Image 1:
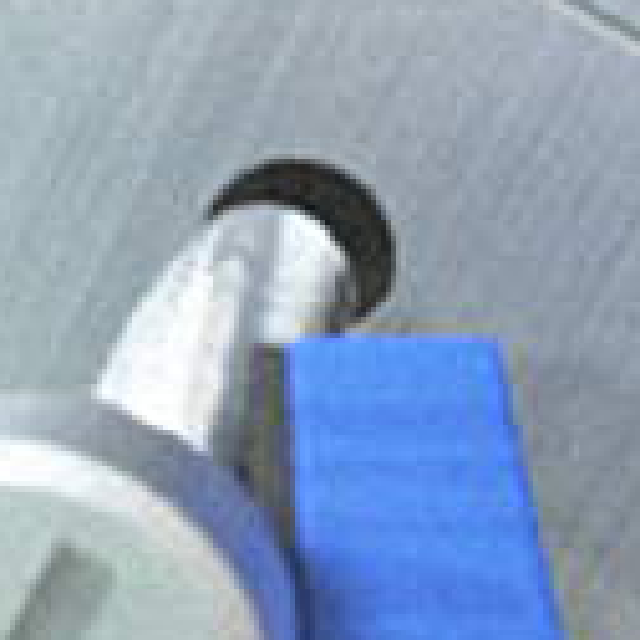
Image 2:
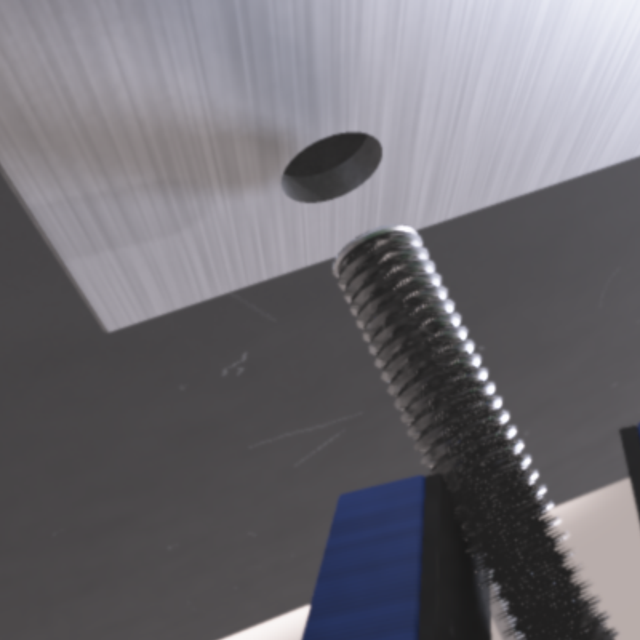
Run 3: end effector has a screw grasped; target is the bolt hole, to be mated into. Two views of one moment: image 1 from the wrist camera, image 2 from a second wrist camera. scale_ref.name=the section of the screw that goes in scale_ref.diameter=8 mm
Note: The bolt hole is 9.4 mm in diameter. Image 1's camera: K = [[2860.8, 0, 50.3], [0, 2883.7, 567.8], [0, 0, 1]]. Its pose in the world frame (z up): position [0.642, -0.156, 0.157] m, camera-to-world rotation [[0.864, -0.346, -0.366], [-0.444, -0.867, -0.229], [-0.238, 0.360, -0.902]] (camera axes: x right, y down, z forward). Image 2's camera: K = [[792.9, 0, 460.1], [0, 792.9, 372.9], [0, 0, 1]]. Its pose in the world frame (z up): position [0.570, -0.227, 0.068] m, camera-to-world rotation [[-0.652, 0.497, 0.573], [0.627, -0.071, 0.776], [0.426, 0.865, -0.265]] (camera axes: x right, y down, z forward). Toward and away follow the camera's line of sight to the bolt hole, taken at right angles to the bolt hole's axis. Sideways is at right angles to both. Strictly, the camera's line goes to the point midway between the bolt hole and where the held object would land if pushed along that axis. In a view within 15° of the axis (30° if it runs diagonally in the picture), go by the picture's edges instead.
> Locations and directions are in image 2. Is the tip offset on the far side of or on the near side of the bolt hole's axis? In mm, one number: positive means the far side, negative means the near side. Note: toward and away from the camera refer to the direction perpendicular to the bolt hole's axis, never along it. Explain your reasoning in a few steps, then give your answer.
Image 2: tip at [374, 250], bolt hole at [332, 169]
Image 1: tip at [265, 290], bolt hole at [296, 257]
Let g be the gap along the axis, d the offset away from image 2's camera, and s the offset to the right in image 2
s ≈ 0.2 mm
In image 2 it looks 7.3 mm out along the axis: 0.85 g + 0.53 d = 7.3
In image 1 it looks 1.9 mm out along the axis: 0.31 g - 0.91 d + 0.29 s = 1.9
Solving: g = 8.1 mm, d = 0.7 mm
So: 0.7

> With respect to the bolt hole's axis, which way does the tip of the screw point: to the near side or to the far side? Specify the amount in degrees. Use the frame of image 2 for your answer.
0 degrees
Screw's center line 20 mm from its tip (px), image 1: [173, 438]
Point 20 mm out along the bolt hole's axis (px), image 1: [215, 390]
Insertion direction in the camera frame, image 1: [0.24, -0.36, 0.90]
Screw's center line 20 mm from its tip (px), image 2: [476, 462]
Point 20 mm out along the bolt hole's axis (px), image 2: [429, 369]
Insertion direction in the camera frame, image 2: [-0.43, -0.86, 0.27]
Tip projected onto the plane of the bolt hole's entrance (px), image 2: [336, 172]
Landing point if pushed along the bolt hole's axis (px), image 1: [295, 241]

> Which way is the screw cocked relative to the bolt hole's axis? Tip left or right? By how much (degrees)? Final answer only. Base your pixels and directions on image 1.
0 degrees
